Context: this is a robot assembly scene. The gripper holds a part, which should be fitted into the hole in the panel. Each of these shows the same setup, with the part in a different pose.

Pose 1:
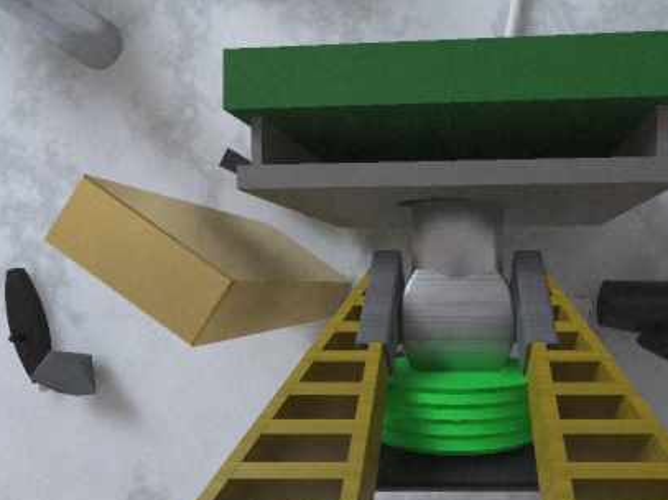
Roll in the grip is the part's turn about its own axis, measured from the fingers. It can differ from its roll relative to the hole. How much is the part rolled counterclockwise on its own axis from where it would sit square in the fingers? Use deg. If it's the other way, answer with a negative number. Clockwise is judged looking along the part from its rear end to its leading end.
0
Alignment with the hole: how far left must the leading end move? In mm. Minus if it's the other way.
4.8
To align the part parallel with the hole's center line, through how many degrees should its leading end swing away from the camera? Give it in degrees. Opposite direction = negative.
0
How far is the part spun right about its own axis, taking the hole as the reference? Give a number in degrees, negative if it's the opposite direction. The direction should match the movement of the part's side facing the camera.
4
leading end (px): [457, 204]
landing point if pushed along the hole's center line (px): [457, 203]

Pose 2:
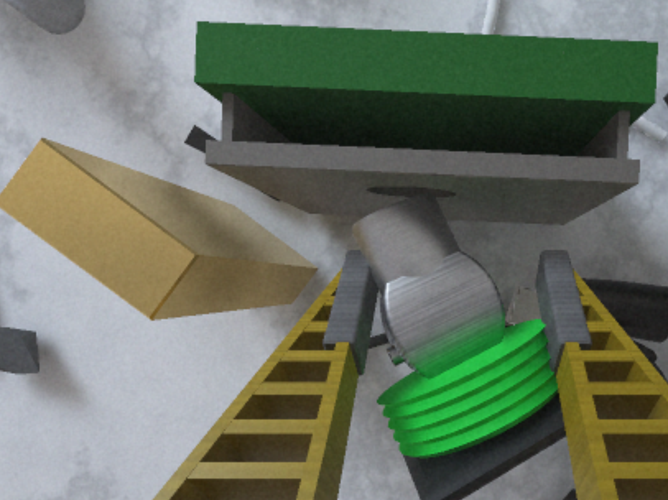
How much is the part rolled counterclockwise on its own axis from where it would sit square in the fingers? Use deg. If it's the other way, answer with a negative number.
-14
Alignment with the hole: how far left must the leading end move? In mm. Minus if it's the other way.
-5.7
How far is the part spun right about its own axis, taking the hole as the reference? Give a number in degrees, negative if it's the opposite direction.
14
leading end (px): [392, 210]
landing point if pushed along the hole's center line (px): [393, 189]

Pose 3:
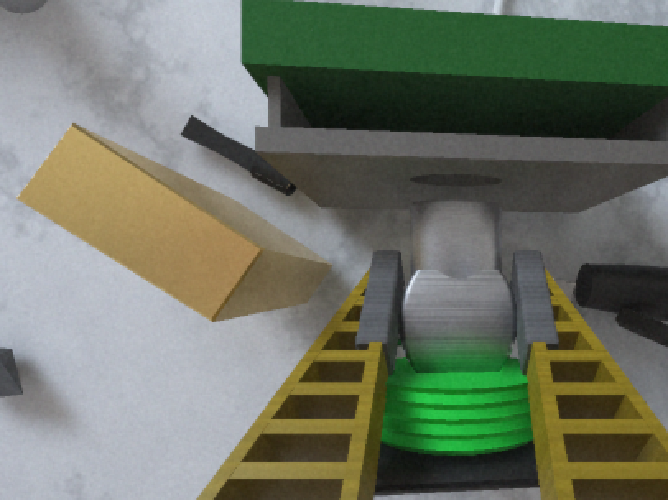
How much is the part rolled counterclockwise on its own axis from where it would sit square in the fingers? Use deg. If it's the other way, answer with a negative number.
-6
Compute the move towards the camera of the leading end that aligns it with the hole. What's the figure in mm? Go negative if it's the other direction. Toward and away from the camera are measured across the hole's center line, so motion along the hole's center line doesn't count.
0.1
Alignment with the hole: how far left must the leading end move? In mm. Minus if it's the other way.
0.0
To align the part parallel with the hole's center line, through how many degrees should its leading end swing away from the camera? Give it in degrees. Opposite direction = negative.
0
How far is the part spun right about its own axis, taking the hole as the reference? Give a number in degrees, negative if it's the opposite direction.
0
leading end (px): [456, 204]
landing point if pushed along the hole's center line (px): [456, 180]

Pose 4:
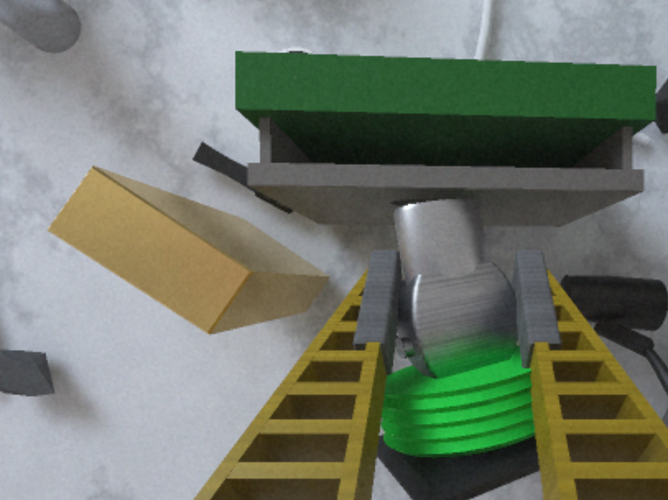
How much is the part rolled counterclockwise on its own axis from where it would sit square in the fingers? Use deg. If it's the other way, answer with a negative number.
-24
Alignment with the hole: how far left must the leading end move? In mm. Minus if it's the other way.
1.3
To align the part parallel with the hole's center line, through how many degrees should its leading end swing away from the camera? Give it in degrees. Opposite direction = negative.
0
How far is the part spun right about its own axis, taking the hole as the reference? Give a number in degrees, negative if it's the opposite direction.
20
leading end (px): [436, 205]
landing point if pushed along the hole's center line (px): [436, 195]

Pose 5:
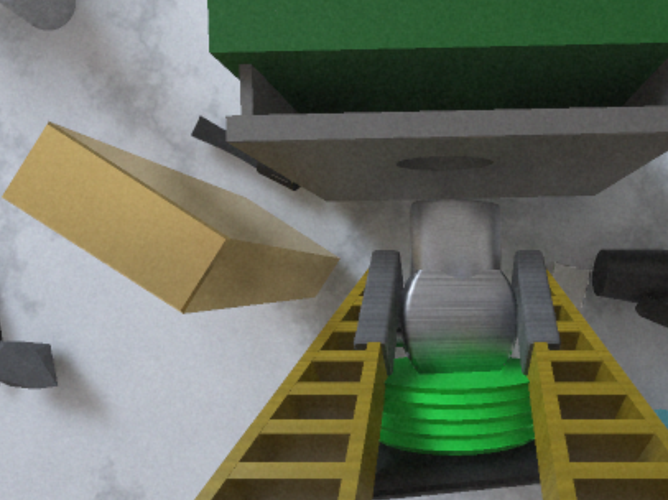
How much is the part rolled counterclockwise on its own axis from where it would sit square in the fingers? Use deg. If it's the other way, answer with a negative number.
-12
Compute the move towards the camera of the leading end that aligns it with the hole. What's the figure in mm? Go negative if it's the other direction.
6.7
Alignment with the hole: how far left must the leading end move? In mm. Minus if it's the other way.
3.3
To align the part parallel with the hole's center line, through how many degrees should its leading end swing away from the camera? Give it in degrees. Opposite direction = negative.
-1
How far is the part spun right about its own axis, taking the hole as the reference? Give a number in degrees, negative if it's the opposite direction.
12
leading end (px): [456, 204]
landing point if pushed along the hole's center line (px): [455, 169]
